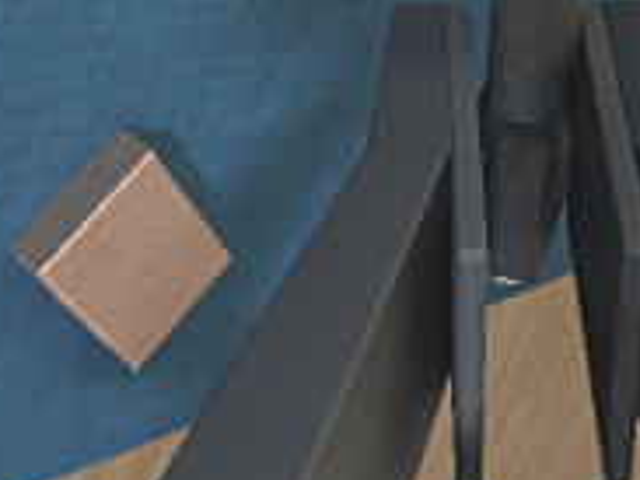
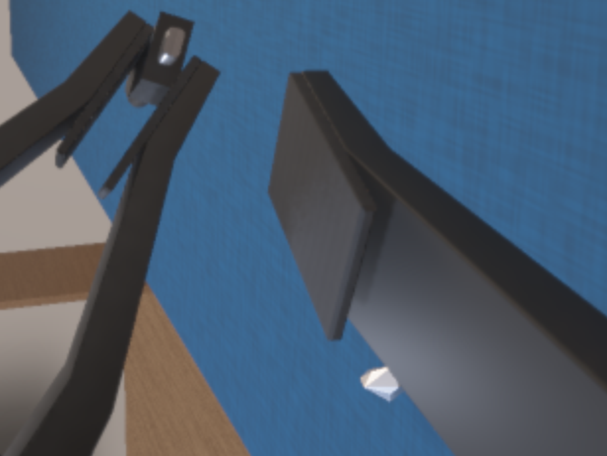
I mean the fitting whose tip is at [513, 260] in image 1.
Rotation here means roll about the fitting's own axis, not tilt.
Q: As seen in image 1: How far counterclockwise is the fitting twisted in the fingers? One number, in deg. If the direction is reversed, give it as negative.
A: -19
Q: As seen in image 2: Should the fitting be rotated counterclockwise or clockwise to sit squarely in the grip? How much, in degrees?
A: 19 degrees clockwise
